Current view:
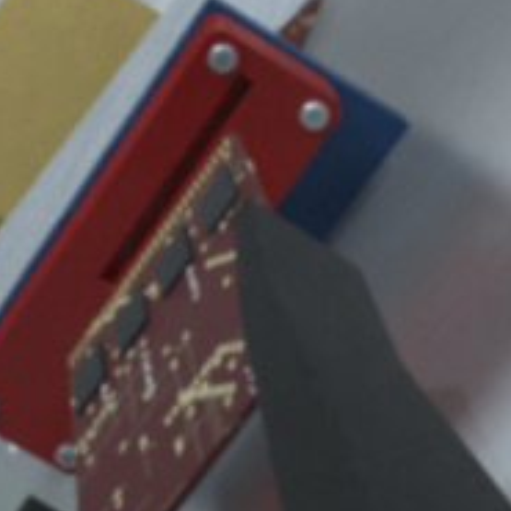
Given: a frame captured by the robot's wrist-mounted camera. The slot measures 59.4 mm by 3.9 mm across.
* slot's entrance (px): [174, 183]
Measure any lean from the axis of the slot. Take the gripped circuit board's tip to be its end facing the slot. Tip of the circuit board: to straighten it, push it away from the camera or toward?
Away
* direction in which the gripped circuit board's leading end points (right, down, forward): [-0.12, -0.33, 0.94]
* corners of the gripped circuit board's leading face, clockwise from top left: [228, 133], [235, 137], [77, 357], [70, 354]
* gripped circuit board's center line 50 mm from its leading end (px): [186, 418]
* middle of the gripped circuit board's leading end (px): [150, 248]
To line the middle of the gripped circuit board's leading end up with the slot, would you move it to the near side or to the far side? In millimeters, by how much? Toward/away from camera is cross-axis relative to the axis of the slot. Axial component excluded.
far side, 2.7 mm
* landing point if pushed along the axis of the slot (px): [153, 172]
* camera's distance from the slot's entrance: 24.8 cm
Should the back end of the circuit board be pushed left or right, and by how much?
Left, 7.2°
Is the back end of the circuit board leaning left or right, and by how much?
Right, 7.2°
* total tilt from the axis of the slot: 8.1 degrees
